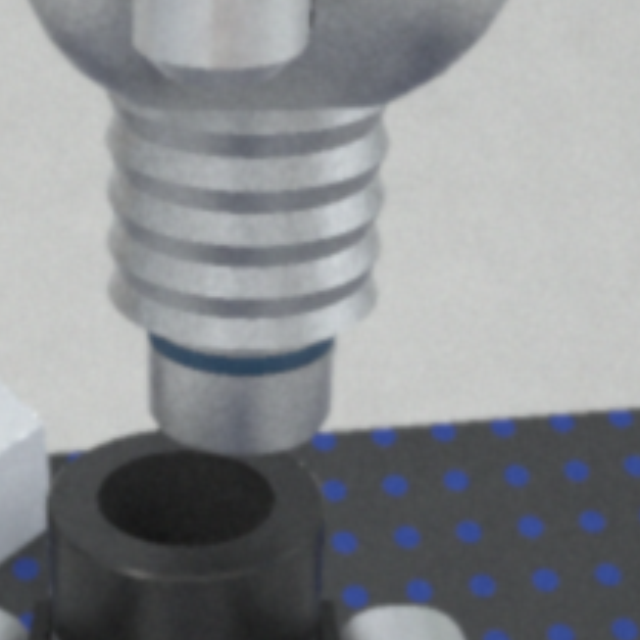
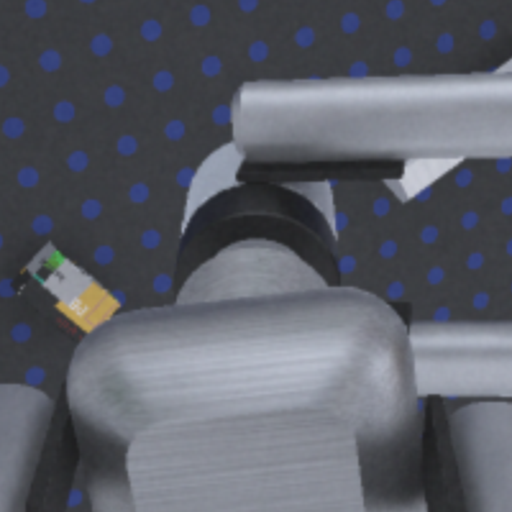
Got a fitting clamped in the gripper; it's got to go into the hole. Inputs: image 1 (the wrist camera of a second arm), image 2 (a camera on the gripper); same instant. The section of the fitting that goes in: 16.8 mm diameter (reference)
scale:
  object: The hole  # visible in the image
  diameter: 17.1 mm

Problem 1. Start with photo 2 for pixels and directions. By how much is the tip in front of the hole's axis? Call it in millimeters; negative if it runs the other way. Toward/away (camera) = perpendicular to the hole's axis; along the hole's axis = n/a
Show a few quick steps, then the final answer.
Photo 2: tip at [257, 288], hole at [256, 290]
Photo 1: tip at [238, 410], hole at [185, 496]
Let g be the gap along the axis, d the offset away from photo 2's camera, and s the offset to the right in photo 2
s ≈ 0.0 mm
In photo 2 it looks -0.3 mm out along the axis: 0.41 g + 0.91 d = -0.3
In photo 1 it looks 8.0 mm out along the axis: 0.84 g + 0.06 d - 0.54 s = 8.0
Solving: g = 9.9 mm, d = -4.8 mm
Answer: 4.8
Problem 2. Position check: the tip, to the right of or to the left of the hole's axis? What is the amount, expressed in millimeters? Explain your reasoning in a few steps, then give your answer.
Tip at [257, 288], hole at [256, 290]
Gap along the axis ≈ 9.9 mm
Pushed straight in, it lands at [258, 263]
Its miss has a component of 0.0 px to the right
Scale that way ≈ 6.31 px/mm
Offset = 0.0 / 6.31 = 0.0 mm
Answer: 0.0 mm
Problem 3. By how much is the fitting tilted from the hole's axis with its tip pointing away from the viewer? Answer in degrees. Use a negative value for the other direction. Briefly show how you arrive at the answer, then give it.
If it were straight, the fitting would be seen about 24° from end-on
It's seen about 24° from end-on
Its rear end leans 24 - 24 = 0°
Answer: 0
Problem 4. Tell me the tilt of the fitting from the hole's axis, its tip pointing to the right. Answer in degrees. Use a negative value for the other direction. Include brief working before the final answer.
Tip at [257, 288]
50 mm back along its center line: [250, 462]
If it were straight, that would be at [250, 462]
The difference has a component of 0.0 px to the right
At about 8.47 px/mm, that's 0.0 / 8.47 = 0.0 mm
Its rear end leans asin(0.0 / 50) = 0° that way
Answer: 0
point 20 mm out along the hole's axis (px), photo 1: [187, 307]
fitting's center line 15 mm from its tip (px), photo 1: [243, 259]
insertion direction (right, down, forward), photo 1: [-0.01, 0.83, 0.56]
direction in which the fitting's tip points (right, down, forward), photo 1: [-0.01, 0.83, 0.56]
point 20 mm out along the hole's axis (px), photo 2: [254, 347]
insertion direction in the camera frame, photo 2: [0.02, -0.44, 0.90]
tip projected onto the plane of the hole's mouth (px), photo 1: [236, 500]
